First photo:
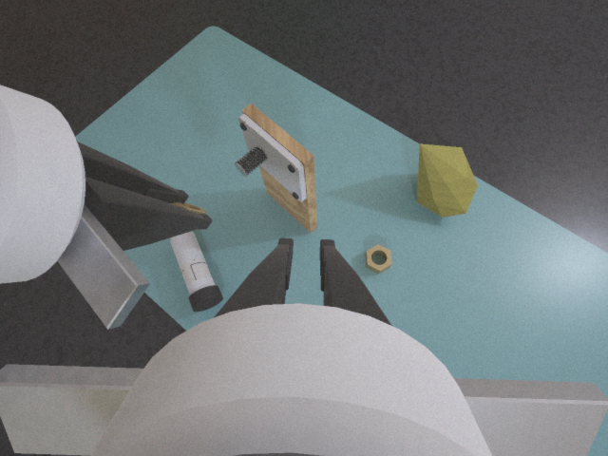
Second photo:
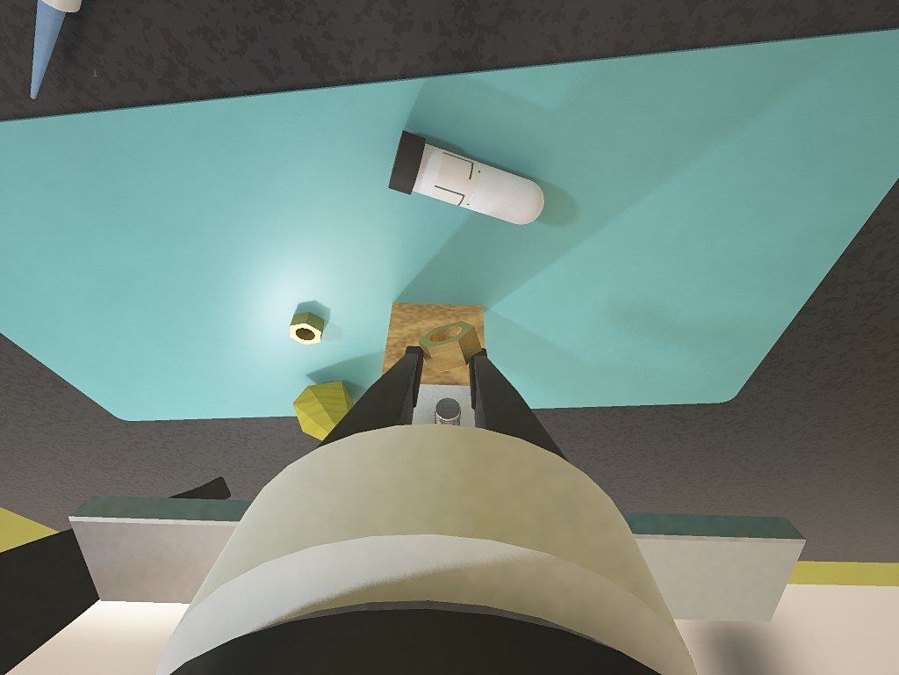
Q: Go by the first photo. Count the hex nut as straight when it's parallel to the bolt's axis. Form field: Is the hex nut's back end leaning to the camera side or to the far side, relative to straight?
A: The back end leans 13° to the far side.
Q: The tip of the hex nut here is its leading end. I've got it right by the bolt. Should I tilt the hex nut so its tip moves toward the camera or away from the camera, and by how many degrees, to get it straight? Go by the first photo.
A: Tip away from the camera, 13°
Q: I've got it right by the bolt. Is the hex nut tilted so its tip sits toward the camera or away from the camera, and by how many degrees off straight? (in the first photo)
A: Tip toward the camera, 13°
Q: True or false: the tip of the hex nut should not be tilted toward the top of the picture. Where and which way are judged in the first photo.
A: True
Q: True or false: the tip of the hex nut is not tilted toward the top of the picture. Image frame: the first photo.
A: False
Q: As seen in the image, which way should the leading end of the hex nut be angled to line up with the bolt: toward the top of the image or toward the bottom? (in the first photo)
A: bottom
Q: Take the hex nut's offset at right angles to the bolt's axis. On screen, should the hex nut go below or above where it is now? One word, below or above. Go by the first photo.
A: below
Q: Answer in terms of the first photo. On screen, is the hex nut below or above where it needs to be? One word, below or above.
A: above
